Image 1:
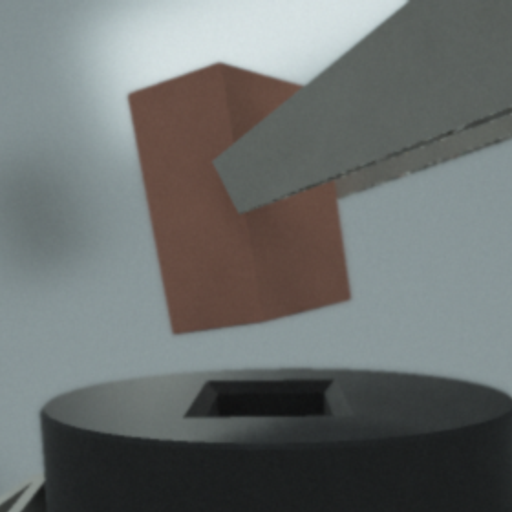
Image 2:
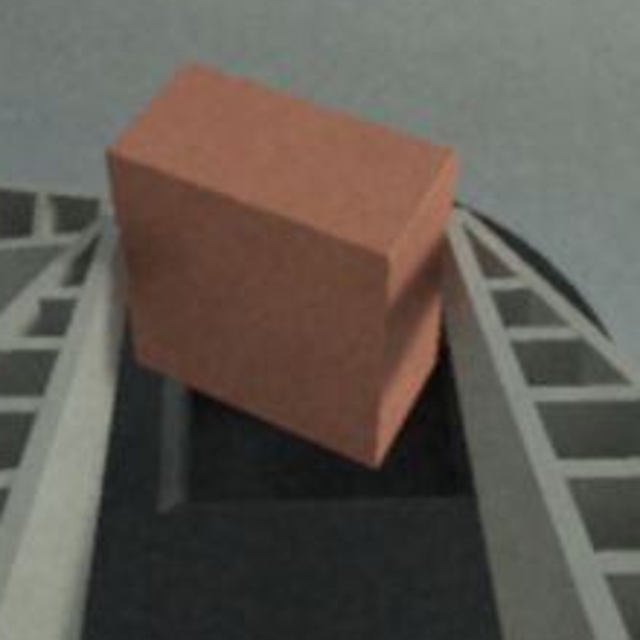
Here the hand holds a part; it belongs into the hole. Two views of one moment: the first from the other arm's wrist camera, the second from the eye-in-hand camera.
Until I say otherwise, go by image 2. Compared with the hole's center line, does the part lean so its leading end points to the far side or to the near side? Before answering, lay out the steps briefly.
If it were straight, the part would be seen about 28° from end-on
It's seen about 37° from end-on
Its back end leans 37 - 28 = 9° to the far side, so its leading end points to the near side
Answer: Near side

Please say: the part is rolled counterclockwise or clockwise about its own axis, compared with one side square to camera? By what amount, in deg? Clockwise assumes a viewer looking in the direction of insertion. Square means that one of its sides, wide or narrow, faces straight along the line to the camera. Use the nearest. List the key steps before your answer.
Across its leading end, its midline runs from [172, 316] to [406, 415]
Square to the camera, that would run from [153, 366] to [416, 361]
So it's rolled about 29° clockwise
Answer: Clockwise, 29°

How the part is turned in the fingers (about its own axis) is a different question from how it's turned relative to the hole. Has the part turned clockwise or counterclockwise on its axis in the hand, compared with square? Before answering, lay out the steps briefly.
Across its leading end, its midline runs from [172, 316] to [406, 415]
Square in the fingers, that would run from [153, 366] to [416, 361]
So it's rolled about 29° clockwise
Answer: Clockwise

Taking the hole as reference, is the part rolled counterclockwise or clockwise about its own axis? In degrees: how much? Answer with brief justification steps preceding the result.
Across its leading end, its midline runs from [172, 316] to [406, 415]
Matched to the hole, that would run from [153, 366] to [416, 361]
So it's rolled about 29° clockwise
Answer: Clockwise, 29°

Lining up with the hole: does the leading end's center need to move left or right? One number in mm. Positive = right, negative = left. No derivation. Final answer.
3.7

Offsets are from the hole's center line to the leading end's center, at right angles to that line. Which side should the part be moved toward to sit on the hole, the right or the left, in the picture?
right
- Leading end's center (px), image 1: [268, 316]
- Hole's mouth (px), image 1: [269, 395]
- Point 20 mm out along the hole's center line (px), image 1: [268, 260]
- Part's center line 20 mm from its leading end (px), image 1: [244, 173]
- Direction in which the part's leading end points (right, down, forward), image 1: [0.16, 0.97, 0.20]
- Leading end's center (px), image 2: [285, 363]
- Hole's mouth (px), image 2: [320, 414]
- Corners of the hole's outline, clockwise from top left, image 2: [182, 345], [453, 338], [470, 488], [177, 496]
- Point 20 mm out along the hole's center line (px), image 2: [320, 324]
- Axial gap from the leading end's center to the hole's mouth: 12.1 mm
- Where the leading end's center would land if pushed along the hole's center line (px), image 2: [287, 415]
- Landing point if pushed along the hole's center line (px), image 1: [269, 399]

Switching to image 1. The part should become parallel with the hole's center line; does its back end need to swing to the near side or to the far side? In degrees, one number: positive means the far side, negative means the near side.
-1

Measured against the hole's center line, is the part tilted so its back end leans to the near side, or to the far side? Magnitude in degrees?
Far side, 1°
